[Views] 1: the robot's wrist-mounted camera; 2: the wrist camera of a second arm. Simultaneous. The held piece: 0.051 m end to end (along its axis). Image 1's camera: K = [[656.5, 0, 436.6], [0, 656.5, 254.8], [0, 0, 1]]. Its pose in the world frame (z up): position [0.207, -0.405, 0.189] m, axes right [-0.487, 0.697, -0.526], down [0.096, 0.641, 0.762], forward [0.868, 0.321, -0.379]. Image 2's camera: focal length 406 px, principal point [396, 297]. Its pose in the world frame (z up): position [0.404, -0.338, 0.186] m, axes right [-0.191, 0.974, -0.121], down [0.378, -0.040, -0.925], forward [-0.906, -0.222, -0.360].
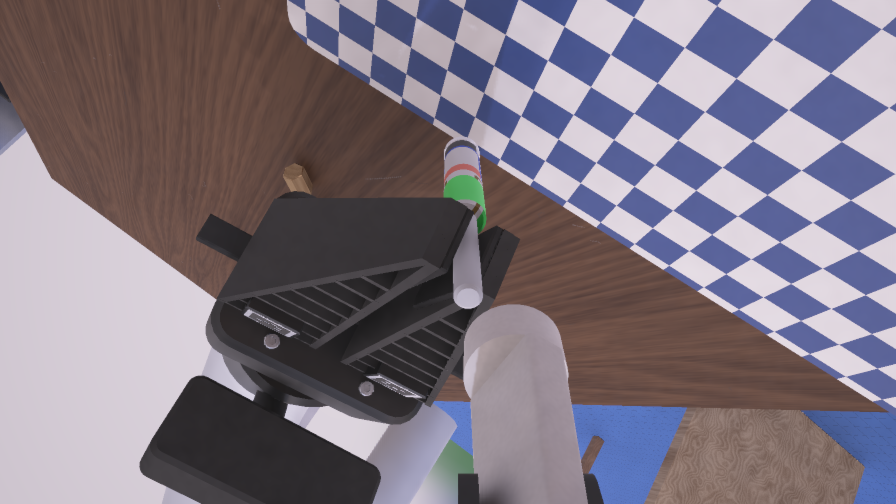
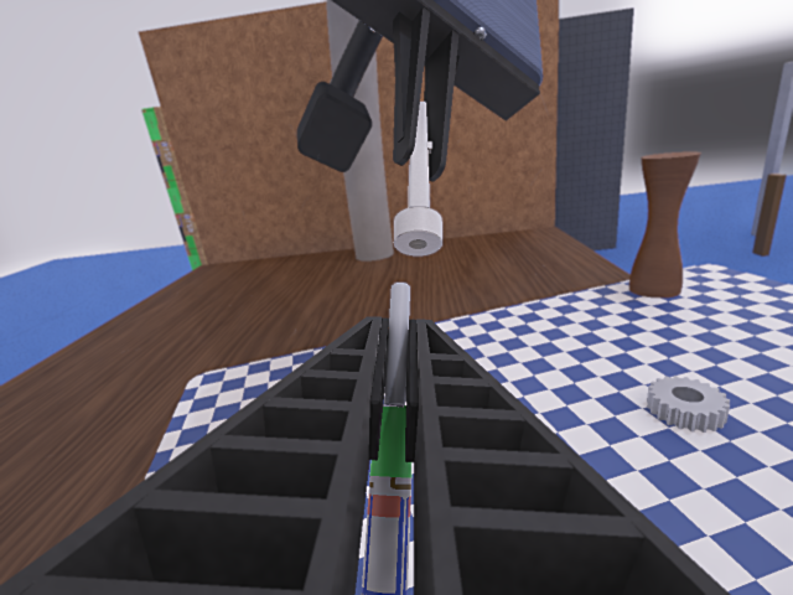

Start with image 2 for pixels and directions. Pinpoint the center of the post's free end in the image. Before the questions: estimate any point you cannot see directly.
[400, 285]
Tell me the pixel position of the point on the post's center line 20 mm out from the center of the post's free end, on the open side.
[404, 222]
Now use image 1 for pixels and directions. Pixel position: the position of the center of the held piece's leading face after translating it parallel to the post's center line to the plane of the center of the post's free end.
[504, 290]
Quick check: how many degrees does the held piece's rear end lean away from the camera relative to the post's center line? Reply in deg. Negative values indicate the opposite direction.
-1
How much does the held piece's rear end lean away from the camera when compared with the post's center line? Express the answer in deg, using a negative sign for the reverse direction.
-1
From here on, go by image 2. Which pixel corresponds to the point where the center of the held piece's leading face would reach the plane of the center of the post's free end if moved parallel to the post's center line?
[416, 293]
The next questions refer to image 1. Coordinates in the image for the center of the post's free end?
[468, 298]
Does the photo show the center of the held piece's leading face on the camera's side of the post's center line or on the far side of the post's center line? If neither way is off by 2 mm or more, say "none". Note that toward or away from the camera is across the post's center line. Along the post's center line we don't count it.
none
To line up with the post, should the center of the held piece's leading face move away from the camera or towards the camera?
Away
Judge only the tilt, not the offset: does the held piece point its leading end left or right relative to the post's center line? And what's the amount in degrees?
Right, 1°
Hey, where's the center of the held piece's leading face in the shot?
[512, 344]
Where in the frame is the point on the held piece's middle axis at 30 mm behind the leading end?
[528, 501]
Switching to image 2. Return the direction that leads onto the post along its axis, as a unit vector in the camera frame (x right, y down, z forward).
[-0.05, 0.92, -0.40]
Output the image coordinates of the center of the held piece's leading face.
[418, 244]
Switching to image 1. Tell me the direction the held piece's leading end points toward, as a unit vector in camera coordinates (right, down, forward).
[0.04, -0.44, 0.89]
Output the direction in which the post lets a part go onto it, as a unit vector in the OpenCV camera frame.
[0.02, -0.46, 0.89]
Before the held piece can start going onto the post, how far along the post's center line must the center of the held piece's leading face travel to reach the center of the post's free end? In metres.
0.0158 m
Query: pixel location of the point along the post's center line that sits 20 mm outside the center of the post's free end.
[471, 369]
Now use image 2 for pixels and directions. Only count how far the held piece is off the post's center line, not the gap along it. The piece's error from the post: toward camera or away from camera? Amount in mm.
Away from camera, 4.6 mm.
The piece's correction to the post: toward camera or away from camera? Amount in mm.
Toward camera, 4.6 mm.
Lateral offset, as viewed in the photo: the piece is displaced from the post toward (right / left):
Right
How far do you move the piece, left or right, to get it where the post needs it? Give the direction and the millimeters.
4.3 mm left
